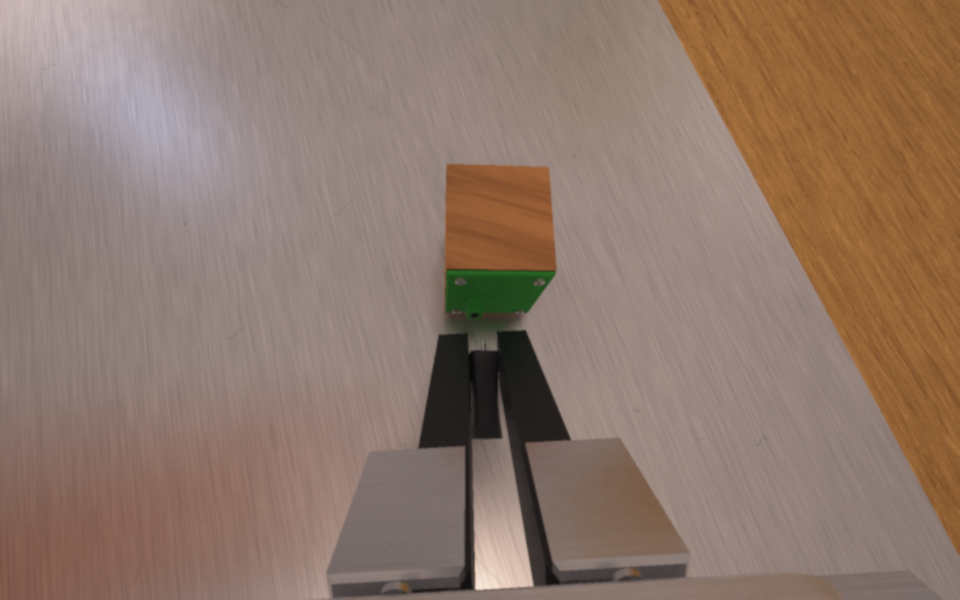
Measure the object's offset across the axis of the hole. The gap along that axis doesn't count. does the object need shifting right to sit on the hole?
no
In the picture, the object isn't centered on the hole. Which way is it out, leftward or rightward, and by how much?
Rightward, 3 mm
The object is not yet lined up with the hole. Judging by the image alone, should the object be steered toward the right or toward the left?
Toward the left
